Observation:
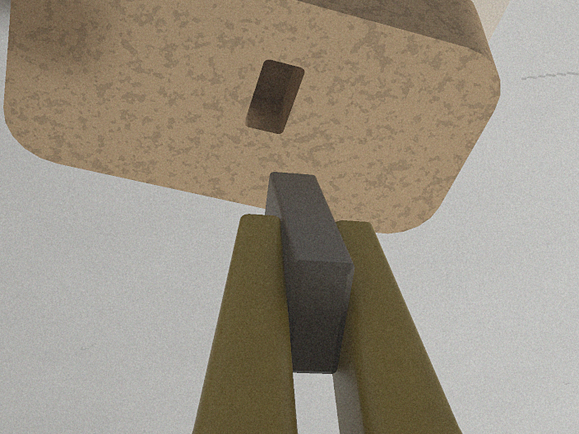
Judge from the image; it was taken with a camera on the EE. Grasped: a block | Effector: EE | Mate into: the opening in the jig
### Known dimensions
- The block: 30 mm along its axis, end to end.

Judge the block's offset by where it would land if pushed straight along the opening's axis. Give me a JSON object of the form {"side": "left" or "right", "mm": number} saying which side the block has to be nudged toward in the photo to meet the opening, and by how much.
{"side": "left", "mm": 2.4}
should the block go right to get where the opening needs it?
no
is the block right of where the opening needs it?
yes
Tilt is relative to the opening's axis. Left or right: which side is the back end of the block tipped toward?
Right
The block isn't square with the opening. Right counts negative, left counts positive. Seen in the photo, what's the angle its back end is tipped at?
-7°
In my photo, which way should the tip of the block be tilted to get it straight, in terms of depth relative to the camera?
Toward the camera
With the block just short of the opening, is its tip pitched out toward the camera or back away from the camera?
Back away from the camera
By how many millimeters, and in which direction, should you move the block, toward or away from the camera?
4.1 mm away from the camera
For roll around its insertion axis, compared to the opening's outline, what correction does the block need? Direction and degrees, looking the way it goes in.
Clockwise 8°
